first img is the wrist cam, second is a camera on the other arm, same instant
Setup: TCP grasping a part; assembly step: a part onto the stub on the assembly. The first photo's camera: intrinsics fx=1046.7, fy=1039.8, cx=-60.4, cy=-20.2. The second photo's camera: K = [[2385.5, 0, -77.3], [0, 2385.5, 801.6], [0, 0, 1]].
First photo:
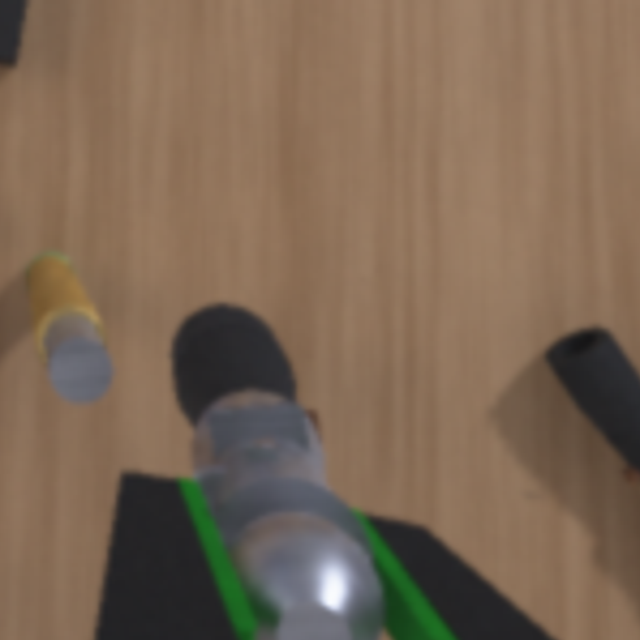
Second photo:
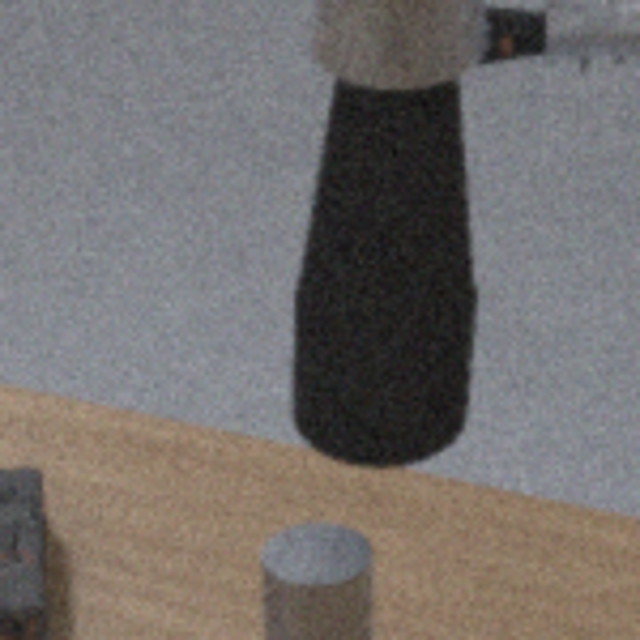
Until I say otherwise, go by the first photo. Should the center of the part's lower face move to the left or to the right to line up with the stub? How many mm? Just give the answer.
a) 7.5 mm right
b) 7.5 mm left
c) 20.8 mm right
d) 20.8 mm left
d

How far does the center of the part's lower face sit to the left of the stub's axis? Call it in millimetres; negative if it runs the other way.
-20.8

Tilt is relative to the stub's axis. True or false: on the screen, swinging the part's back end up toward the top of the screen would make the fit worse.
False

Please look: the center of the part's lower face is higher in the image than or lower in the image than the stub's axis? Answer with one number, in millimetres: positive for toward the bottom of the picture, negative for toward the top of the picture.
-2.2

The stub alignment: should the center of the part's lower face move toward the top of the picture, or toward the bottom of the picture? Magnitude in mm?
2.2 mm down

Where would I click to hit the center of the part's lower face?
(225, 358)

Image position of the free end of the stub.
(80, 370)

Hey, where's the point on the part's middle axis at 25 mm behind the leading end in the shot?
(244, 416)

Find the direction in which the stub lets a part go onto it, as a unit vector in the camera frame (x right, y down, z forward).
[0.06, 0.16, 0.99]

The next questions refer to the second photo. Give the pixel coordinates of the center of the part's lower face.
(379, 414)

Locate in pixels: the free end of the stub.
(316, 553)

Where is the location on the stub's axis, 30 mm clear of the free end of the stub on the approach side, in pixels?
(310, 232)

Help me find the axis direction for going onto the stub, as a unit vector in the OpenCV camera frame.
[0.12, 0.76, 0.64]

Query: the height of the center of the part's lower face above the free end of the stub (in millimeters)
1.2

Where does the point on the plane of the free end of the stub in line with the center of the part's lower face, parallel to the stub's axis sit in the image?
(379, 425)

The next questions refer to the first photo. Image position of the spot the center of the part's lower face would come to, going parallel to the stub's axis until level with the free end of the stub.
(224, 356)

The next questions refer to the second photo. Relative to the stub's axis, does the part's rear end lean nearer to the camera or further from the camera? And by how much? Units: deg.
8° nearer
